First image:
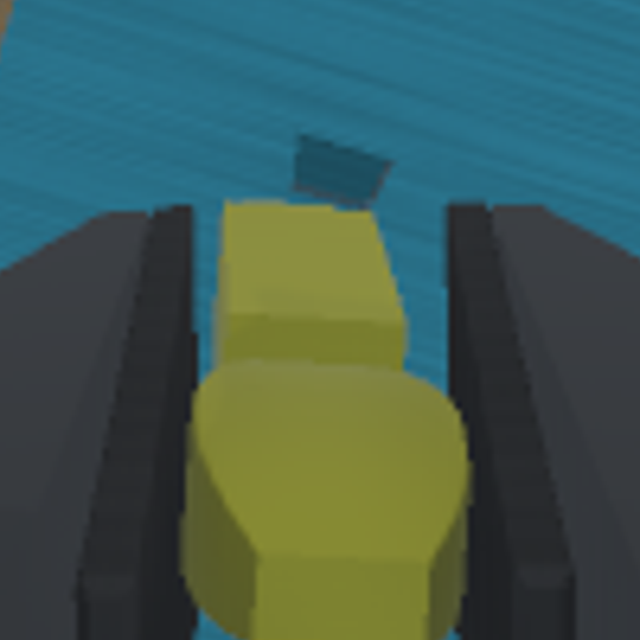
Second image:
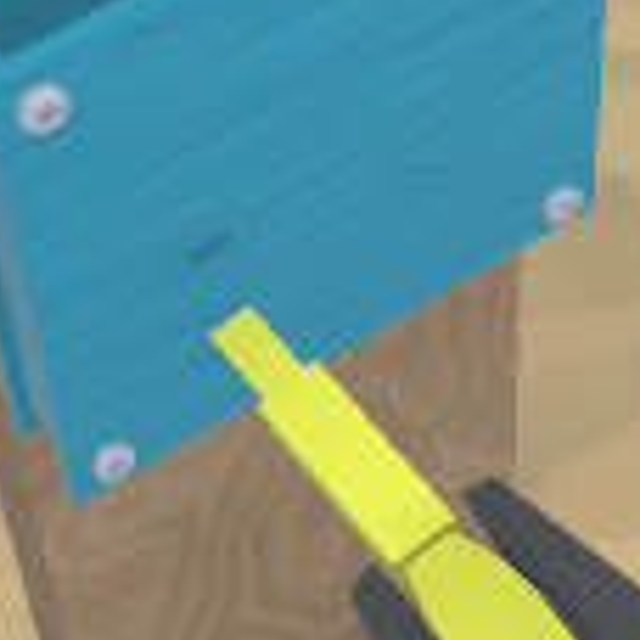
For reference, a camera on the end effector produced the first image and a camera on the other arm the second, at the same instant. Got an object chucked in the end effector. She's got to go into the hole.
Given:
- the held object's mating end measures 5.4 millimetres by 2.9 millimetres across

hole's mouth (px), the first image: (338, 174)
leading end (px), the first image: (286, 228)
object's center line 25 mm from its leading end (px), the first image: (301, 335)
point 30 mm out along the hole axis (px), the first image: (355, 310)
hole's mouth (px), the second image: (208, 250)
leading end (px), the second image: (232, 327)
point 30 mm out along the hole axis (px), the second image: (364, 438)
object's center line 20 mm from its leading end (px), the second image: (338, 448)
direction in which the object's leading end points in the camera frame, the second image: [-0.59, -0.66, 0.46]
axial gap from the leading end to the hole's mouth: 8.9 mm
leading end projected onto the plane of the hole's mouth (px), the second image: (188, 273)
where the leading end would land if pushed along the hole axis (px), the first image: (284, 192)
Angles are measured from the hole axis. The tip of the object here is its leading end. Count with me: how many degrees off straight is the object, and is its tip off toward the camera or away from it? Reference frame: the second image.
2 degrees, away from the camera.
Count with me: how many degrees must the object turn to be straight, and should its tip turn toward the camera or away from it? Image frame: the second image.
2 degrees, toward the camera.
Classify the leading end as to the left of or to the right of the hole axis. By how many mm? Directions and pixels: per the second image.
3.2 mm left
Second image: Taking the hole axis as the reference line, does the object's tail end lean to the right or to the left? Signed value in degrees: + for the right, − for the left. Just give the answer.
1
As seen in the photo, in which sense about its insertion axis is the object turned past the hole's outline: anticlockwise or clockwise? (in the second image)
anticlockwise
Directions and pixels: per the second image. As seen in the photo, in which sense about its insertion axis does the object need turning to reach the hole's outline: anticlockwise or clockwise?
clockwise
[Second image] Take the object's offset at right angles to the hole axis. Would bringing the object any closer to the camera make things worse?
No
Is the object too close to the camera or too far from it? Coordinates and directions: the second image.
Too far
